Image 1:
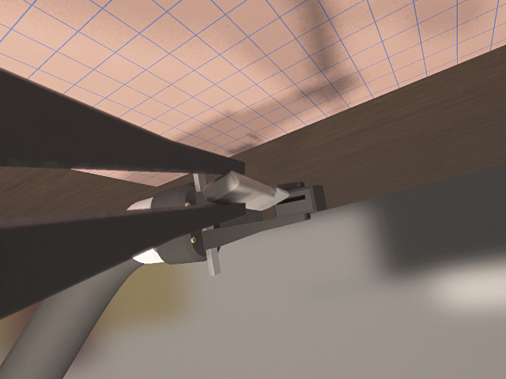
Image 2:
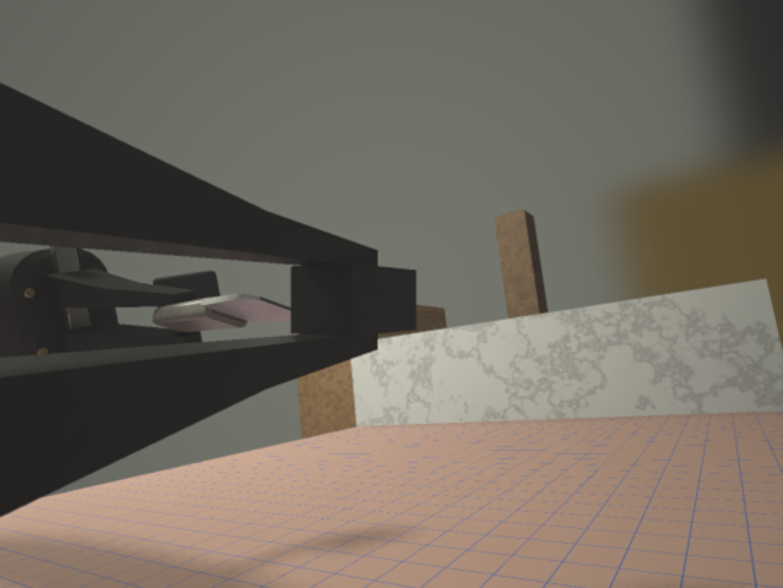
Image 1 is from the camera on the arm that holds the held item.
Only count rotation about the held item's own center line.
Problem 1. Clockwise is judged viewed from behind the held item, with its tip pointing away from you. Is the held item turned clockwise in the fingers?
No
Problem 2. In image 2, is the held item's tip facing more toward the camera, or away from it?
Toward
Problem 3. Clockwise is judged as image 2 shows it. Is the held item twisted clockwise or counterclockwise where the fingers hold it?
Clockwise
